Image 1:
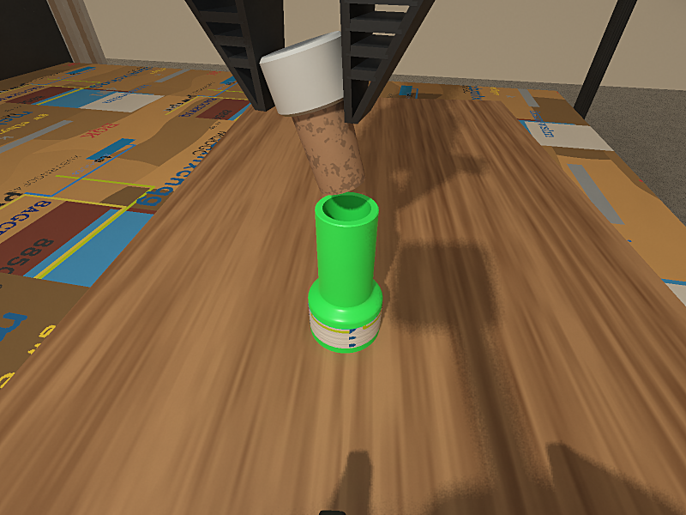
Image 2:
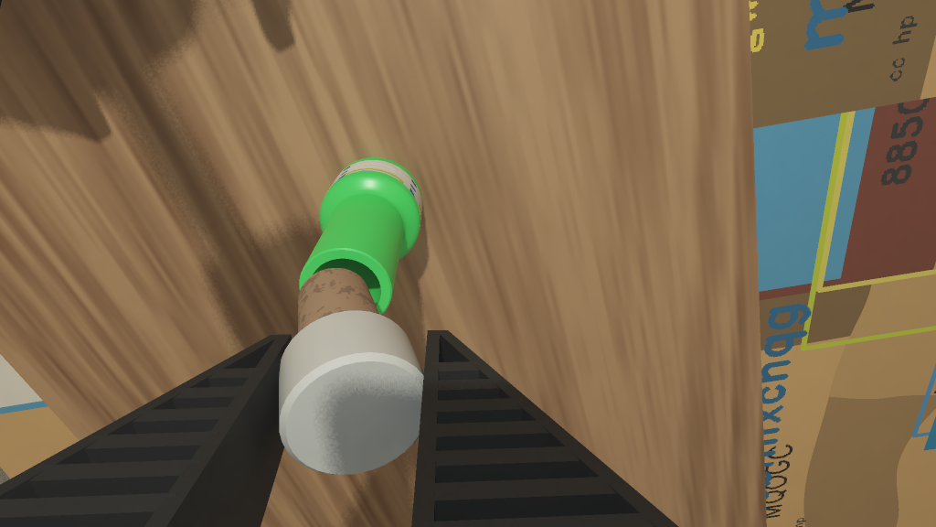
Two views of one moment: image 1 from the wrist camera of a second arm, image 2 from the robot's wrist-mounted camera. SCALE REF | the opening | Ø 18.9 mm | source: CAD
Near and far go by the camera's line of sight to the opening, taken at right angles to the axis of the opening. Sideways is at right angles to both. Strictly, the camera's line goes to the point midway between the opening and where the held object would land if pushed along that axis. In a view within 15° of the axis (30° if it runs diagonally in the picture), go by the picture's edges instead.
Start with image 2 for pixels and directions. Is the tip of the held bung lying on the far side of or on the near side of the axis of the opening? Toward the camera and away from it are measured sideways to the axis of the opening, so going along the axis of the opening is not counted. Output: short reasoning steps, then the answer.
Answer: Image 2: tip at (334, 299), opening at (345, 290)
Image 1: tip at (342, 183), opening at (346, 207)
Let g be the gap along the axis, d the offset away from image 2's camera, and s the offset to the right in image 2
s ≈ -1.8 mm
In image 2 it looks 3.0 mm out along the axis: 0.52 g + 0.85 d + 0.01 s = 3.0
In image 1 it looks 8.5 mm out along the axis: 0.85 g + 0.39 d + 0.37 s = 8.5
Solving: g = 12.7 mm, d = -4.2 mm
=> near side

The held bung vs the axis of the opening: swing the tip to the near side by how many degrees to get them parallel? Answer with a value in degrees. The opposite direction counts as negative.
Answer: 9

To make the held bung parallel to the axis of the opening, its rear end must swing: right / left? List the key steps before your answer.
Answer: Tip at (334, 299)
30 mm back along its center line: (350, 372)
If it were straight, that would be at (302, 382)
The difference has a component of 41.1 px right
At about 5.42 px/mm, that's 41.1 / 5.42 = 7.6 mm
Its rear end leans asin(7.6 / 30) = 15° that way, so its tip points left
=> left
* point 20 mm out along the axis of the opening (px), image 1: (347, 158)
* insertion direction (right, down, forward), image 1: [-0.01, 0.76, 0.65]
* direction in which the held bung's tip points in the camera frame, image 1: [0.27, 0.78, 0.56]
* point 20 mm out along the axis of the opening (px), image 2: (330, 333)
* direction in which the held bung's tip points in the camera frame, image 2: [-0.33, -0.40, 0.86]
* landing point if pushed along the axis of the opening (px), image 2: (344, 274)
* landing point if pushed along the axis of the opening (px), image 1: (342, 213)
